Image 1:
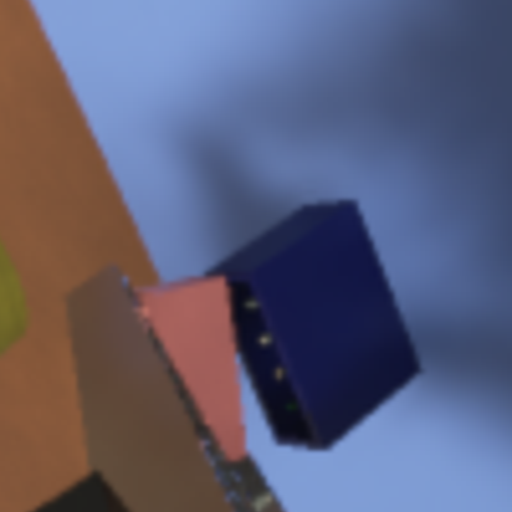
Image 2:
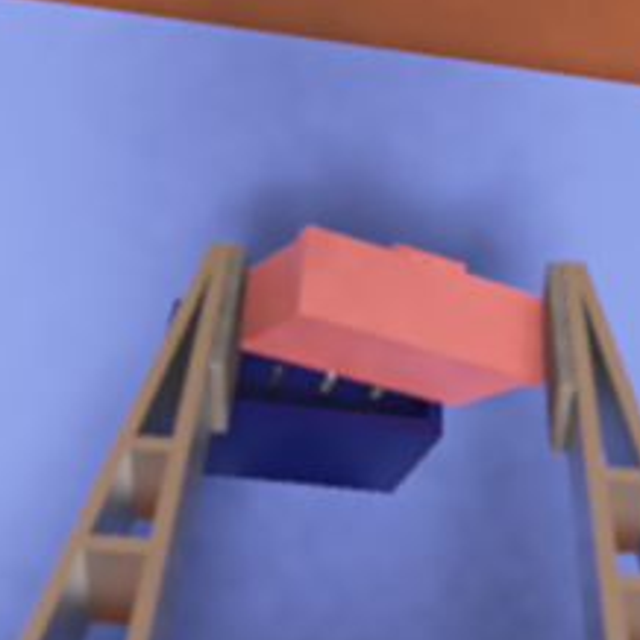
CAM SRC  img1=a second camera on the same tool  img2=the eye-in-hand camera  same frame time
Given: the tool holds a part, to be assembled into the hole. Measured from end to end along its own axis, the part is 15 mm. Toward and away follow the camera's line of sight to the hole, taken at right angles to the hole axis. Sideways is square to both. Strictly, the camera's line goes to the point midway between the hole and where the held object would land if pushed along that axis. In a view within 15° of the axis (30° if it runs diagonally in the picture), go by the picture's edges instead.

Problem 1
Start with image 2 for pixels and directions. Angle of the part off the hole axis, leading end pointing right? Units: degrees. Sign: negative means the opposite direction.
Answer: -18
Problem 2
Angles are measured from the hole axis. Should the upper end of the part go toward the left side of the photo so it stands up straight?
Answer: Yes
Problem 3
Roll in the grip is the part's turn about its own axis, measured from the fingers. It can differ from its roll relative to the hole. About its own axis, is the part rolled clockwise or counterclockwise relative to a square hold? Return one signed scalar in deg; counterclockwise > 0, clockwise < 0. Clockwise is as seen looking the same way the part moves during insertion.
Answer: -3
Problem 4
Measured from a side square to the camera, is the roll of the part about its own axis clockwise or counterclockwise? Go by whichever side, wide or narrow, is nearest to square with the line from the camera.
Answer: Clockwise
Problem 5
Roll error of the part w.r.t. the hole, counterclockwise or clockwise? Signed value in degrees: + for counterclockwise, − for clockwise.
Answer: -2
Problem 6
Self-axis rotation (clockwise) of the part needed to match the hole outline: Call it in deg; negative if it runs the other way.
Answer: -2
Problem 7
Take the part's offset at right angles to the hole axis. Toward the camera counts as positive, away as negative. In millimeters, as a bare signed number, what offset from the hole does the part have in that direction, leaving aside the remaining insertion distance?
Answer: -2.4
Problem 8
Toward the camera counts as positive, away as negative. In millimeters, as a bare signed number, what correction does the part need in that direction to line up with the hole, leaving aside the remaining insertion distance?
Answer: 2.4
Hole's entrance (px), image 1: (264, 362)
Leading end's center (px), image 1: (219, 365)
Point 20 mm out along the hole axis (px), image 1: (166, 432)
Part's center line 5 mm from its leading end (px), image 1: (194, 373)
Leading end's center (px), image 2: (352, 339)
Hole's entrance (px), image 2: (308, 367)
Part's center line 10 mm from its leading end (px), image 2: (400, 318)
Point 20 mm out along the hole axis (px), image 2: (347, 297)
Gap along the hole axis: 6.9 mm
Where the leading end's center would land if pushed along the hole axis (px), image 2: (339, 362)
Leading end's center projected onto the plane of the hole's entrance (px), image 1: (252, 342)
